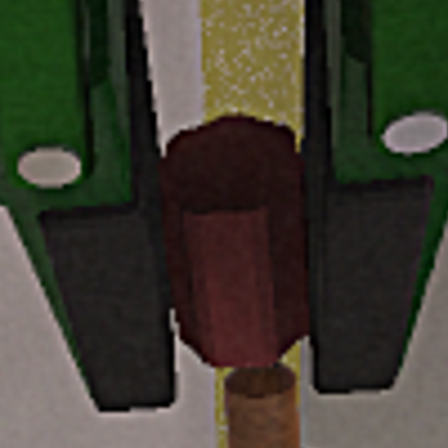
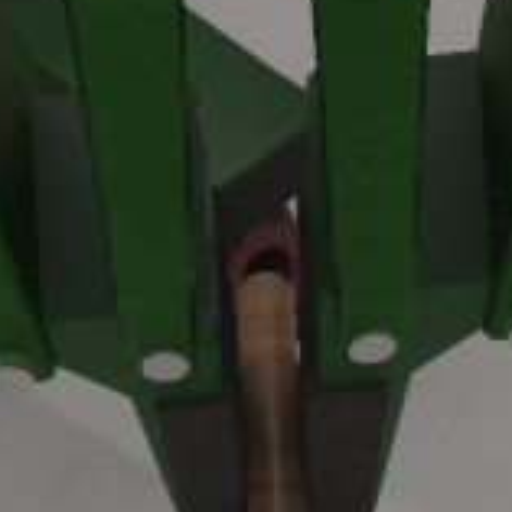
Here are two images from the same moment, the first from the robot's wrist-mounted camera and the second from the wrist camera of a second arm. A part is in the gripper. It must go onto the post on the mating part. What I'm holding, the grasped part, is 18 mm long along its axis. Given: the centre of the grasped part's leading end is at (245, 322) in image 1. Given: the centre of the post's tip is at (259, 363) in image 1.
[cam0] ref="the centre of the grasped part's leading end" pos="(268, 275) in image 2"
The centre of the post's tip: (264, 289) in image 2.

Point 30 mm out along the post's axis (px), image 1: (244, 44)
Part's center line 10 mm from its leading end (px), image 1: (236, 239)
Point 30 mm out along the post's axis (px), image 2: (255, 145)
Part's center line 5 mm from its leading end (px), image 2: (257, 254)
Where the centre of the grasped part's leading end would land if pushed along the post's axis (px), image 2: (269, 296)
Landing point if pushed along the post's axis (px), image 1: (247, 361)

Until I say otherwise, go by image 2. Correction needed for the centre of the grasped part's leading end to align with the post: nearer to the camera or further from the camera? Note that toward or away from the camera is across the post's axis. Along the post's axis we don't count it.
Nearer

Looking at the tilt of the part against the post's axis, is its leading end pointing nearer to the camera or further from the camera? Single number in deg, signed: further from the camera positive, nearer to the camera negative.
-3

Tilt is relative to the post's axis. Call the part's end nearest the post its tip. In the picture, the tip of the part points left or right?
right

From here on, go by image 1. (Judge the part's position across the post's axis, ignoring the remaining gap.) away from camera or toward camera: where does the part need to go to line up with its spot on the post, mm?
toward camera, 0.7 mm

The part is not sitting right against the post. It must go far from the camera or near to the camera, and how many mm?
Near to the camera, by 0.7 mm.
